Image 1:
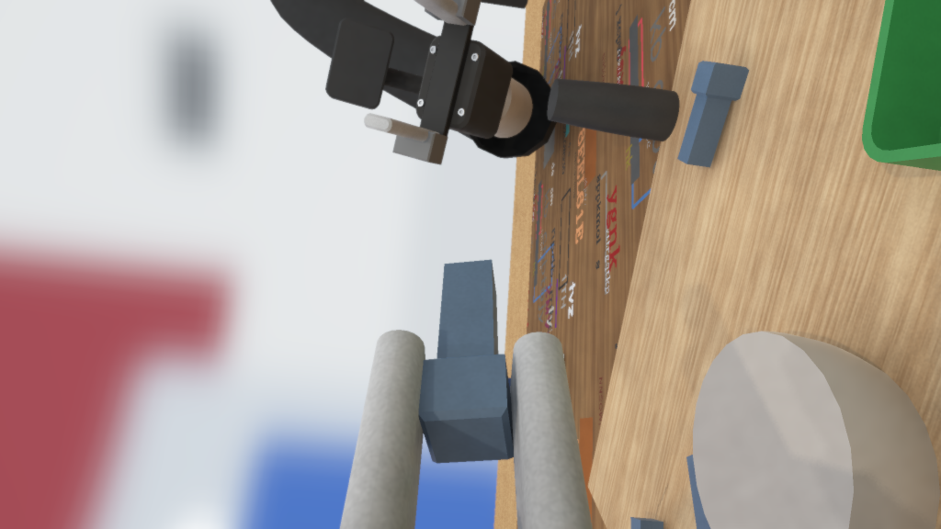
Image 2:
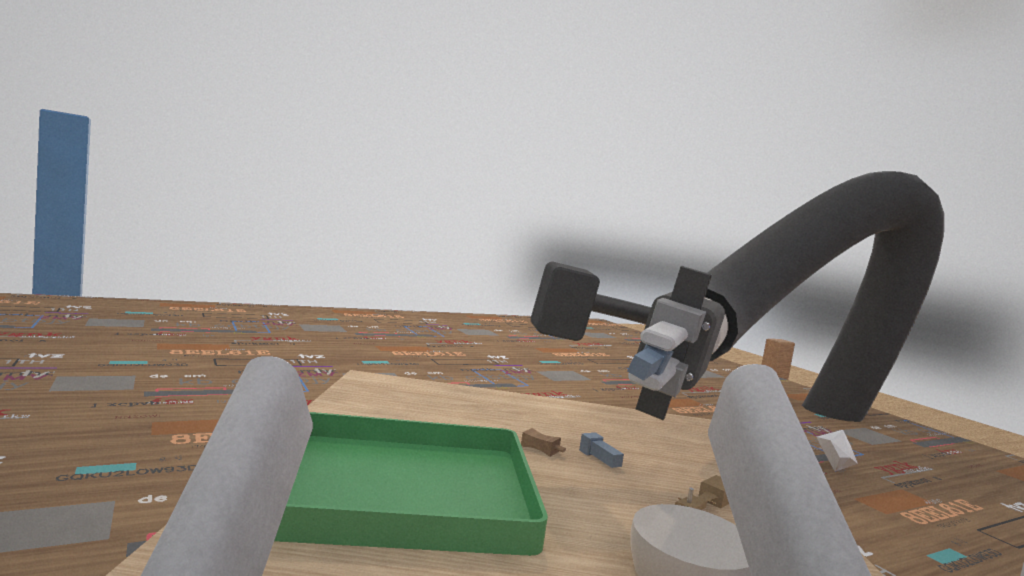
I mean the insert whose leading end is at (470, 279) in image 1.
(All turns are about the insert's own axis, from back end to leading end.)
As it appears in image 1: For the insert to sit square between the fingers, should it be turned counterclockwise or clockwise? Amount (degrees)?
8 degrees clockwise
